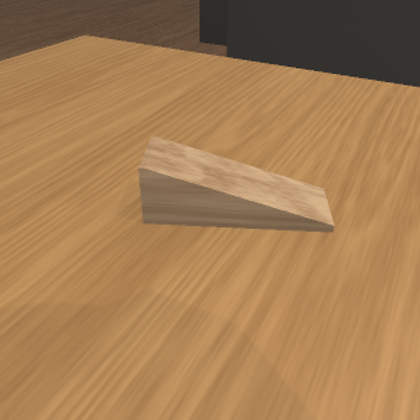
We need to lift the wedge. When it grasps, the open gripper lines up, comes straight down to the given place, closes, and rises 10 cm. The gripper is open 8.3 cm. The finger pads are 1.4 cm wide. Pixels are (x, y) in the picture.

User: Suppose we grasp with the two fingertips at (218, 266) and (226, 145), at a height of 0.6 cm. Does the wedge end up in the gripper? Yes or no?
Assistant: Yes
